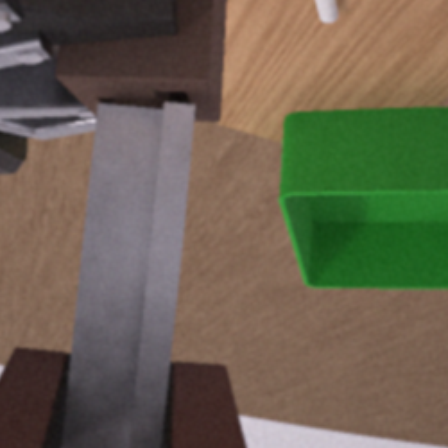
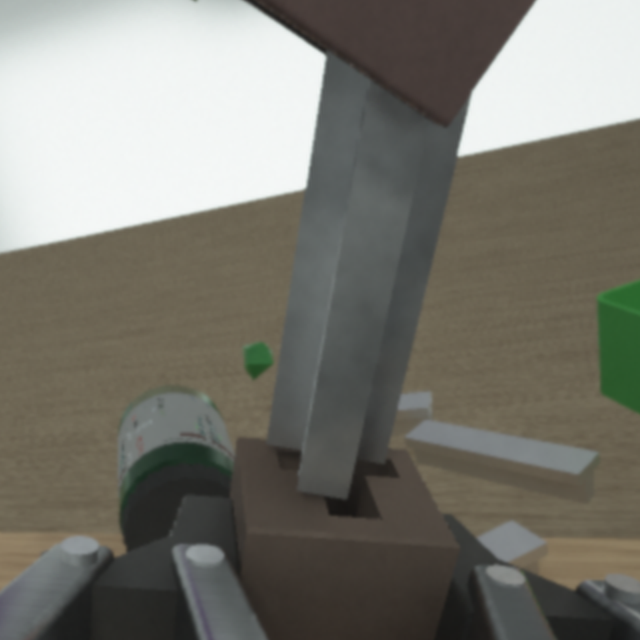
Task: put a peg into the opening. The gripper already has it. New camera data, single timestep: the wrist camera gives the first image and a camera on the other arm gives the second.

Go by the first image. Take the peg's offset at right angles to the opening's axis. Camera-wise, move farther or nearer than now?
Farther
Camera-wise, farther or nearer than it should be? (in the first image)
Nearer
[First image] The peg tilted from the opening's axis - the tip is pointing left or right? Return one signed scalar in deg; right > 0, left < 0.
0.7
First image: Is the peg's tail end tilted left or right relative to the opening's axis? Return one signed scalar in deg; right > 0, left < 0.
-0.7
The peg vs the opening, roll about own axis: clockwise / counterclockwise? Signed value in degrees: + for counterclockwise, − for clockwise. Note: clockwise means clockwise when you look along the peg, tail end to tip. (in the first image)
-10.3
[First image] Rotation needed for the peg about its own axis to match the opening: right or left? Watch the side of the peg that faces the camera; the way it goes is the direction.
Left
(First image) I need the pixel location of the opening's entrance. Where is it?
(145, 103)
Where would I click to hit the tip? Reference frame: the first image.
(145, 112)
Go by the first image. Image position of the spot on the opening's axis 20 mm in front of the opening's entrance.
(136, 210)
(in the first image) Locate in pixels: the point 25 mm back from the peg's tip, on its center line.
(131, 250)
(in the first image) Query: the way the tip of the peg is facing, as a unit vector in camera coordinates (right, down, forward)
[0.10, -0.99, 0.06]
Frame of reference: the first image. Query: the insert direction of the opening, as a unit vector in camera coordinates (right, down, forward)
[0.09, -0.99, 0.08]
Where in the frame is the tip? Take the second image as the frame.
(323, 464)
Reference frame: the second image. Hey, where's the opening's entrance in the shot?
(344, 484)
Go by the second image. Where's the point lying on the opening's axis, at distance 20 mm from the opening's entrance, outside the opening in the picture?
(370, 348)
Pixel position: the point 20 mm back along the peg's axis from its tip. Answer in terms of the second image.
(350, 326)
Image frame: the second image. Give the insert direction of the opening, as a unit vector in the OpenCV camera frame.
[-0.08, 0.89, 0.44]
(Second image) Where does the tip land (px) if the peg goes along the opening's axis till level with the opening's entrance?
(321, 479)
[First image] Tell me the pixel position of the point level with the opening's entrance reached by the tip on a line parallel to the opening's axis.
(146, 99)
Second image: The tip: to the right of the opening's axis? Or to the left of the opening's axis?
Left
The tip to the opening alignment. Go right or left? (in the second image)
Right
